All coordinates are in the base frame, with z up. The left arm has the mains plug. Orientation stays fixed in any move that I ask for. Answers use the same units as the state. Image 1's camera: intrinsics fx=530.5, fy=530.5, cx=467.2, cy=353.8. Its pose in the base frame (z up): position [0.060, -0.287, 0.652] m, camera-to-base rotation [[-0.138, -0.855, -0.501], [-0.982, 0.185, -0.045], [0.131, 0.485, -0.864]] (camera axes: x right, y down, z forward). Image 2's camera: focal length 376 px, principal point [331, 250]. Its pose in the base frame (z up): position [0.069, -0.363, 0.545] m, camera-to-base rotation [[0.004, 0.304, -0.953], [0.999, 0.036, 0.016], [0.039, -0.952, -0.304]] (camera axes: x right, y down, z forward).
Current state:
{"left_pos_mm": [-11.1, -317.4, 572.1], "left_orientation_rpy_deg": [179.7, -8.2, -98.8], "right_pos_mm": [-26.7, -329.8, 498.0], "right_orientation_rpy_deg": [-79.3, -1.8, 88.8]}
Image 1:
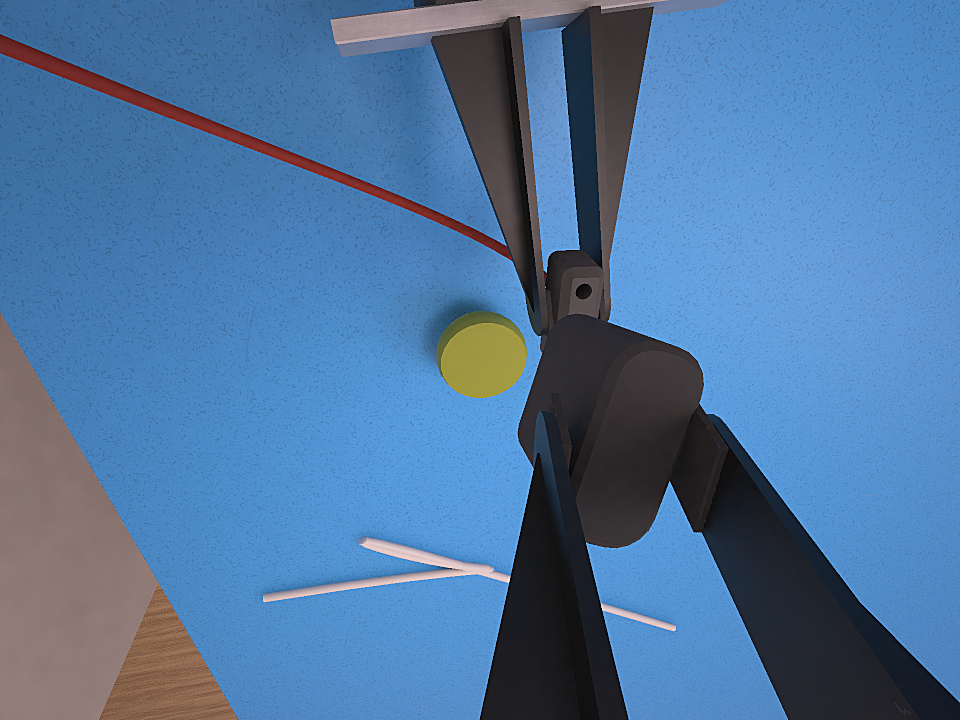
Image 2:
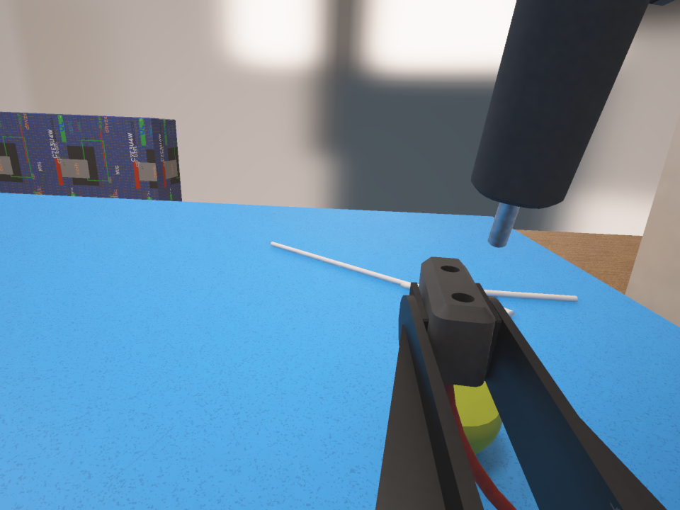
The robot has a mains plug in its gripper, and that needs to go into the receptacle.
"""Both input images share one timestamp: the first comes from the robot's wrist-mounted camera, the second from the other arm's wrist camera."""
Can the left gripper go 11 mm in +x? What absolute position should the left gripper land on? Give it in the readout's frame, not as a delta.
[-0.1, -317.4, 572.1]
